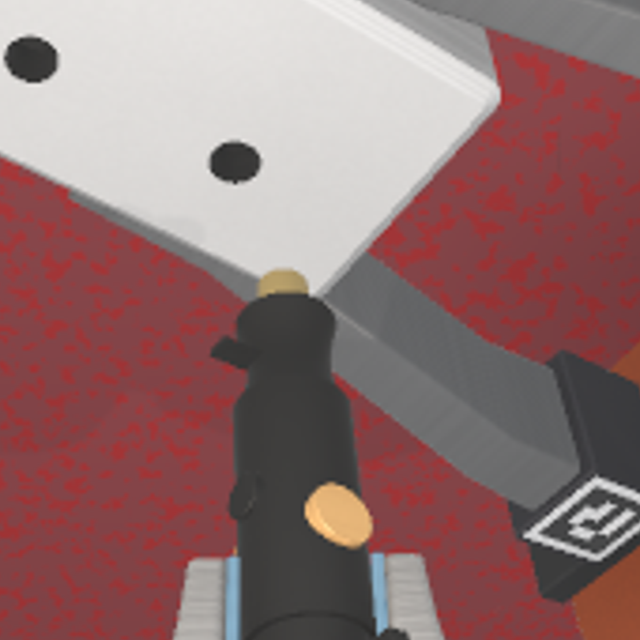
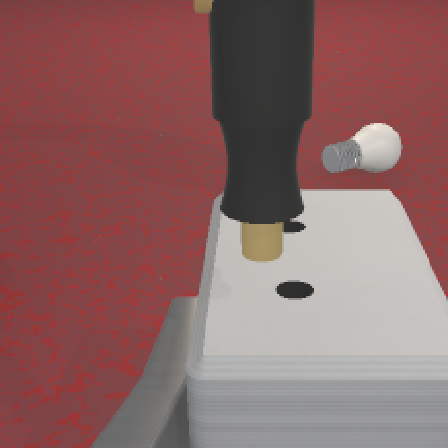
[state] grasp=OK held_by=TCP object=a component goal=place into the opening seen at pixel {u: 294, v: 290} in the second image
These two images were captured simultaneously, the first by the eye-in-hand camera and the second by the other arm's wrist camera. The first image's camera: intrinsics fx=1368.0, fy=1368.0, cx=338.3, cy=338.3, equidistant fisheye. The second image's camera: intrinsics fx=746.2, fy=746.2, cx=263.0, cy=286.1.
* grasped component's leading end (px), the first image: (282, 286)
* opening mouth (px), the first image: (234, 162)
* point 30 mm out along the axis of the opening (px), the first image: (231, 390)
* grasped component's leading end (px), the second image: (262, 252)
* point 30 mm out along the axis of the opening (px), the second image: (299, 50)
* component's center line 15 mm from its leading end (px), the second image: (262, 124)
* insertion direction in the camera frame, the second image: [0.00, 0.89, 0.45]
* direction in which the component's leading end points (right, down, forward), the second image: [0.00, 0.88, 0.48]
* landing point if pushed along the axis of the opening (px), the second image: (262, 320)
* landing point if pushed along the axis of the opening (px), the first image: (281, 226)
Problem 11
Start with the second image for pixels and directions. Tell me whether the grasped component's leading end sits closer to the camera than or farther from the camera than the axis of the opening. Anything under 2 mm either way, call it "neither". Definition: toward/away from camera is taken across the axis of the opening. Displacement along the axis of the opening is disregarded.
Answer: closer
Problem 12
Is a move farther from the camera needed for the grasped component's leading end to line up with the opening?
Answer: yes
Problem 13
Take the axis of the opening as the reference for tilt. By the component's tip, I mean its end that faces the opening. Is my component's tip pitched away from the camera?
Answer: Yes.
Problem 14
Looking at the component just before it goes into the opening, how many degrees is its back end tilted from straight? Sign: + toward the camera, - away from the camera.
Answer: +2.3°
